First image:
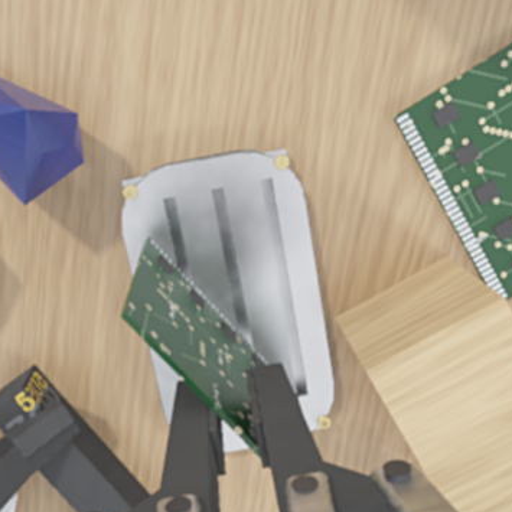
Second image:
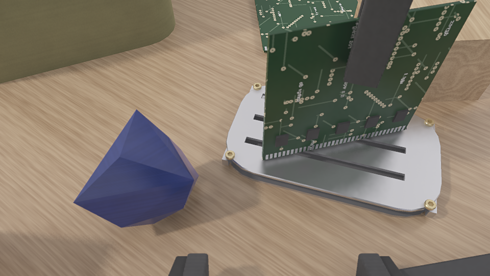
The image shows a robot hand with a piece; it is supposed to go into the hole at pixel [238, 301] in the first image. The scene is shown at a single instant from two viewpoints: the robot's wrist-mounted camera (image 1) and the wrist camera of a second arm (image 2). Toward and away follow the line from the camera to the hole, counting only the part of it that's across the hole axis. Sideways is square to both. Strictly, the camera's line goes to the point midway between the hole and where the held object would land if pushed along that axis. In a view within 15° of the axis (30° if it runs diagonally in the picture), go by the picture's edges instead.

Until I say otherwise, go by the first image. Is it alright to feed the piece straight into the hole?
No. Roll the piece 30.9 degrees clockwise, as seen from its tail end. Move the piece 6 mm to the right and 5 mm nearer to the camera. Then push it straight in.
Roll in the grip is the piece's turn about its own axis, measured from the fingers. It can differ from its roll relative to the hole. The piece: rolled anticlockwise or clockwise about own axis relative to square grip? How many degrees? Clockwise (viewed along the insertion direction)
anticlockwise, 30.9 degrees
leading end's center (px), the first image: (223, 318)
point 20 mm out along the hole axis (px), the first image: (243, 323)
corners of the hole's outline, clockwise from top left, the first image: (211, 189), (223, 187), (263, 403), (252, 405)
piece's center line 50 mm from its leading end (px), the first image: (231, 390)
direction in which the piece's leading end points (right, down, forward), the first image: [0.00, -0.25, 0.97]
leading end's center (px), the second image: (335, 143)
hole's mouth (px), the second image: (327, 133)
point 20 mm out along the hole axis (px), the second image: (335, 105)
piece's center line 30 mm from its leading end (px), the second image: (349, 99)
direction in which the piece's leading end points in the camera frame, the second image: [0.01, 0.61, 0.80]
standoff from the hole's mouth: 1 mm
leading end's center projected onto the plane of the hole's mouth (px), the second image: (334, 144)
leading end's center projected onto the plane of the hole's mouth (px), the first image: (223, 317)
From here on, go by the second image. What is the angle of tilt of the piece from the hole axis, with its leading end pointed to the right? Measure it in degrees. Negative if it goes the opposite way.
0.0
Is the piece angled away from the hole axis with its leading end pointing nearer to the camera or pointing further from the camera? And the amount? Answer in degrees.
0.0 degrees
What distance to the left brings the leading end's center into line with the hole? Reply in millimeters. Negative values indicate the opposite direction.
5
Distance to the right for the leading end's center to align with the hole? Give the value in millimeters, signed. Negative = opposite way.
-5
